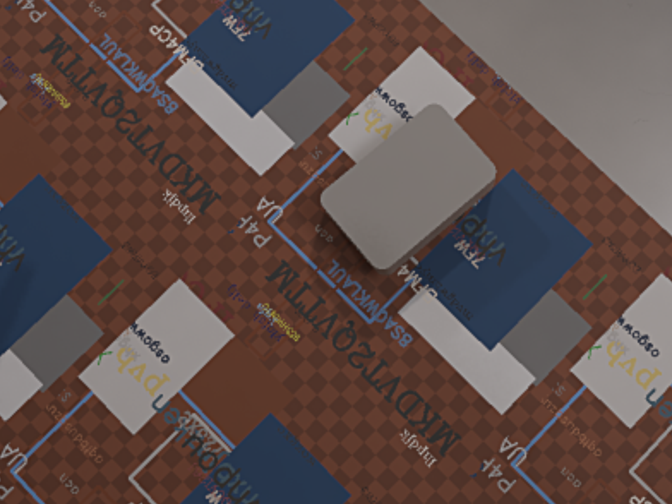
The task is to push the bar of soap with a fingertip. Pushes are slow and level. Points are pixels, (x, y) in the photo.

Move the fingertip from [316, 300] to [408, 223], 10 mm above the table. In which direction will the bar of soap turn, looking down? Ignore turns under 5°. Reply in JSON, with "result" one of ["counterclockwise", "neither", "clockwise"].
{"result": "counterclockwise"}
